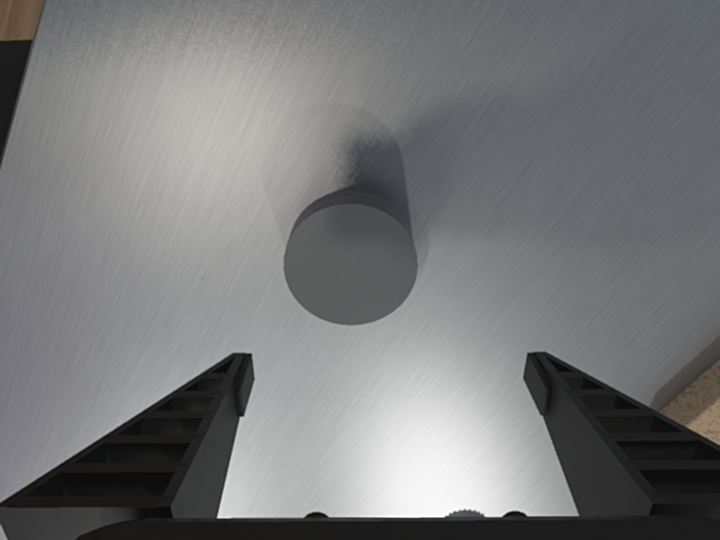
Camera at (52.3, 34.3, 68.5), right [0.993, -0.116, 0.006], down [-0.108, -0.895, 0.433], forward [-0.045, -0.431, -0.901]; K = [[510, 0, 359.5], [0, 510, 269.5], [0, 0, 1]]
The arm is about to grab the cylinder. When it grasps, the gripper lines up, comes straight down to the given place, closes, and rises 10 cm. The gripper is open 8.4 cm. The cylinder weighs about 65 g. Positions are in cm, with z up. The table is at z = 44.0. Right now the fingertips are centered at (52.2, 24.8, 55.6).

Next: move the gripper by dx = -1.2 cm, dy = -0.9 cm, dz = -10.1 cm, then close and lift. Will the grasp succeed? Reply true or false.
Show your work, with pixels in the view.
Open fingertips: (271, 260) and (440, 260)
Their height above the table: 1.5 cm
Way in: clear.
The fingers overlap it by 0.7 cm from their tips.
Width at the pads: 6.4 cm
Once gripped, the pads press on it head-on.
Weight: about 65 g
Center of mass: (350, 258), 0.1 cm horizontally from the middle of where it's gripped
The pads can hold that.
Answer: true

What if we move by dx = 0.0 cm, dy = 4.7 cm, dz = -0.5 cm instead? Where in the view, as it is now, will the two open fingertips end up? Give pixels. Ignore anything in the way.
(222, 218) and (523, 217)

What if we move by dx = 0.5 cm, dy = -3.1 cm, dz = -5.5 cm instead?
(302, 346) and (496, 346)

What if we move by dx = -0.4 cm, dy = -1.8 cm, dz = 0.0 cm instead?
(251, 411) and (509, 410)

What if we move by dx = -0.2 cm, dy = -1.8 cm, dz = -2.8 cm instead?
(271, 360) and (494, 359)
